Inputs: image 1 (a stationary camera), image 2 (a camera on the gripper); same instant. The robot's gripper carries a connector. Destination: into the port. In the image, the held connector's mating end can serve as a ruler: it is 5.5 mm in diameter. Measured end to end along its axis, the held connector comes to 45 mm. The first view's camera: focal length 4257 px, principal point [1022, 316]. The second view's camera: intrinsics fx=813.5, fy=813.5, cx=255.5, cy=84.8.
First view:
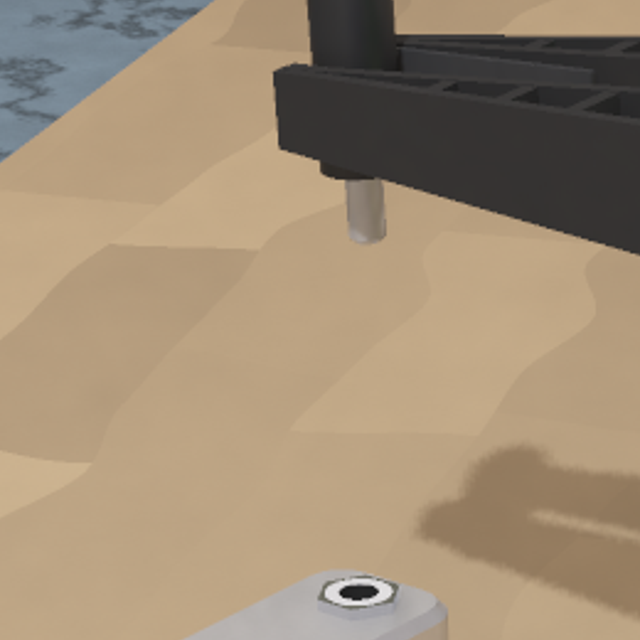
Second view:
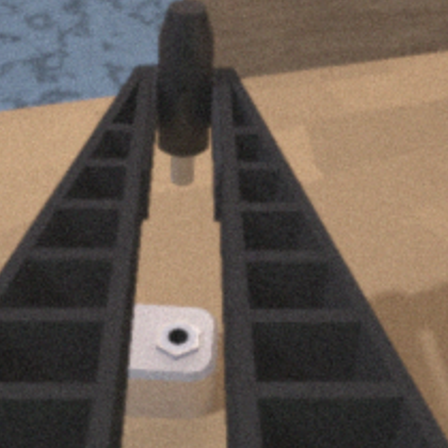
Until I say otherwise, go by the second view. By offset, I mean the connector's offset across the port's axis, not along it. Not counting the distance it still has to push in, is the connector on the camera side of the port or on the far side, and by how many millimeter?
On the camera side, 3 mm.
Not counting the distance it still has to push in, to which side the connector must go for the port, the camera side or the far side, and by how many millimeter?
To the far side, 3 mm.
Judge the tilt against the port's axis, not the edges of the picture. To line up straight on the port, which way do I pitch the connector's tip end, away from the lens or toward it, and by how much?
Away from the lens, 4°
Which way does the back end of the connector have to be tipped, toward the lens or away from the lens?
Toward the lens
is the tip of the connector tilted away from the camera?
no
